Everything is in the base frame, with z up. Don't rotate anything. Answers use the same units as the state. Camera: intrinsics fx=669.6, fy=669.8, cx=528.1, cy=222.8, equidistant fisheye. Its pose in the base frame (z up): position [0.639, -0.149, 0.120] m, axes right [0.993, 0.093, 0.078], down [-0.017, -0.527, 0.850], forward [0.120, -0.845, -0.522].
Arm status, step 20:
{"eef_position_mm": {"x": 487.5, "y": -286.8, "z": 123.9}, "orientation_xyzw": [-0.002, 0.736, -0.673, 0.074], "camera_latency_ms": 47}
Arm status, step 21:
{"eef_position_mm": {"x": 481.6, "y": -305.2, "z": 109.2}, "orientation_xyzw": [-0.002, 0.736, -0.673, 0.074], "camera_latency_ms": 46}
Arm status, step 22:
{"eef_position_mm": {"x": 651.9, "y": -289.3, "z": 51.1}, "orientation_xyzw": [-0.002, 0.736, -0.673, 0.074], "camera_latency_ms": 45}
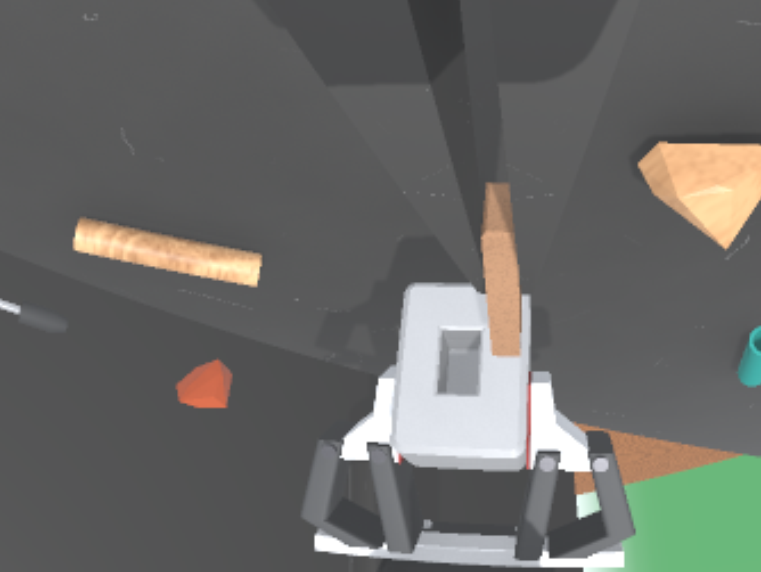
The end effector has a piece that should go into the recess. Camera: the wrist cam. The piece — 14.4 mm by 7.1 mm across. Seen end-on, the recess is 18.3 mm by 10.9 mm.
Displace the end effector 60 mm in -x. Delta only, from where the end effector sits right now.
{"x": -60.0, "y": 0.0, "z": 0.0}

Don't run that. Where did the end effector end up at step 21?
{"x": 481.6, "y": -305.2, "z": 109.2}

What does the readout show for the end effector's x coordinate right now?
651.9
